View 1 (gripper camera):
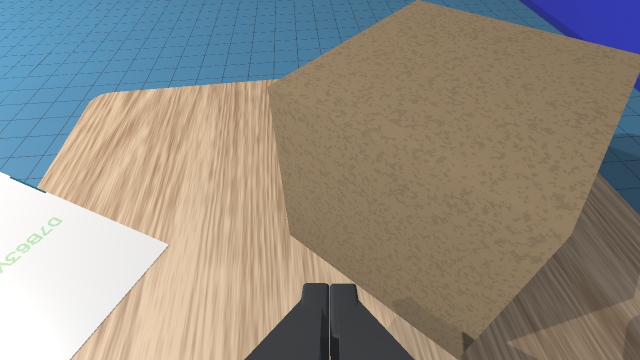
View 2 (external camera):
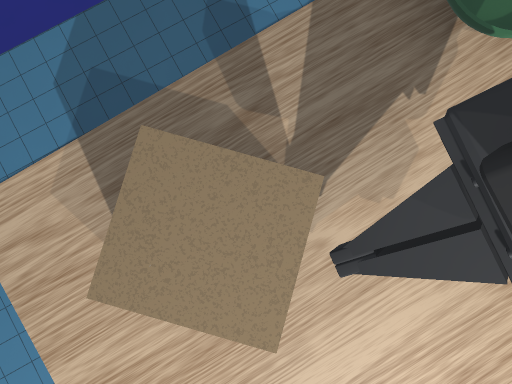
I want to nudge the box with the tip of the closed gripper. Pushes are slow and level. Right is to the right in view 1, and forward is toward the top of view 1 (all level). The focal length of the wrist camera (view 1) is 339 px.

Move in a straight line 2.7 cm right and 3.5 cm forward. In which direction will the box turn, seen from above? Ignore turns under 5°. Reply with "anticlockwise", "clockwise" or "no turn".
no turn

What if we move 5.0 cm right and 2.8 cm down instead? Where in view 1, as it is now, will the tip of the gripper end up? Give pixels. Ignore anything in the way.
[469, 341]

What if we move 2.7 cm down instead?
[329, 341]

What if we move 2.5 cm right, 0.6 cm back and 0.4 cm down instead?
[416, 334]

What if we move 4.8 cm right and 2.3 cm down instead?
[469, 335]
